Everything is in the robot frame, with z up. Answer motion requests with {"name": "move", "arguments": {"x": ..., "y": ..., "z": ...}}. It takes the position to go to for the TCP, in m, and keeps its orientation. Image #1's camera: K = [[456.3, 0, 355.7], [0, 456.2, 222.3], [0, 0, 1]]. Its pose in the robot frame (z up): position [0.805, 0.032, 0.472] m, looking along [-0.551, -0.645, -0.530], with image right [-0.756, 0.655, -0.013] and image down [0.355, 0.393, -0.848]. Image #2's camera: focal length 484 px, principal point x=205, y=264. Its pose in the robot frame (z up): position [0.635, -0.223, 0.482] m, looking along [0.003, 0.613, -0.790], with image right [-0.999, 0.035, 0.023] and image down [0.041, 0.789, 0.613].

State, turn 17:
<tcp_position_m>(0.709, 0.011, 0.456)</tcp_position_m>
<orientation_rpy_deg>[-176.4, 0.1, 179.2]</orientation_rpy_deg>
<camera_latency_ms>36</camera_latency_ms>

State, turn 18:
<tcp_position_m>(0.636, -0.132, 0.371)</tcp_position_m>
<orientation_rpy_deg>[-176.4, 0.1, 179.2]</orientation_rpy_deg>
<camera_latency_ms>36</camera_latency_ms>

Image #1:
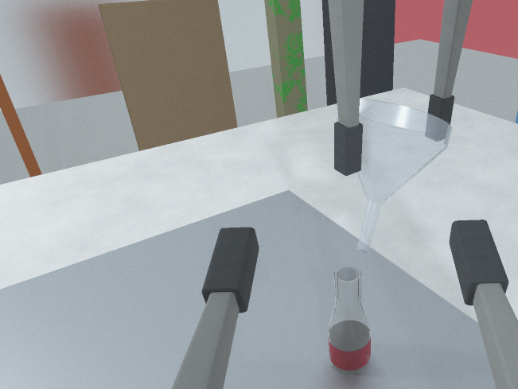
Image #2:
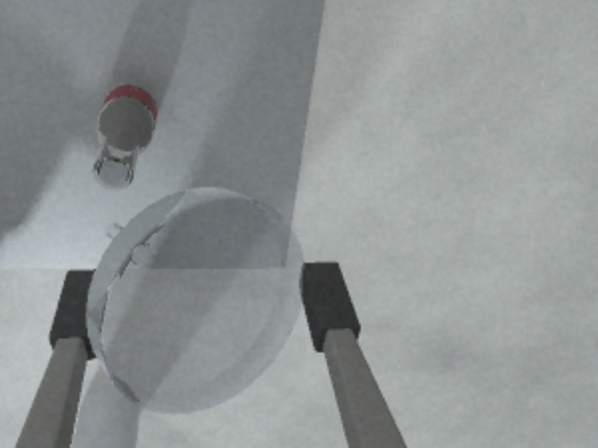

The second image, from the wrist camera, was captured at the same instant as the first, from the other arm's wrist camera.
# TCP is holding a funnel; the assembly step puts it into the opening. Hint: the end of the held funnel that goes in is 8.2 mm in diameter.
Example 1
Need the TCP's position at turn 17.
(0.709, 0.011, 0.456)

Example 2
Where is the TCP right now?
(0.636, -0.132, 0.371)

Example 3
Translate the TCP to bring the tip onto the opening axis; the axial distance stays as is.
{"name": "move", "arguments": {"x": 0.637, "y": -0.145, "z": 0.371}}

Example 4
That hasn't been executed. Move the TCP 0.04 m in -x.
{"name": "move", "arguments": {"x": 0.596, "y": -0.132, "z": 0.371}}
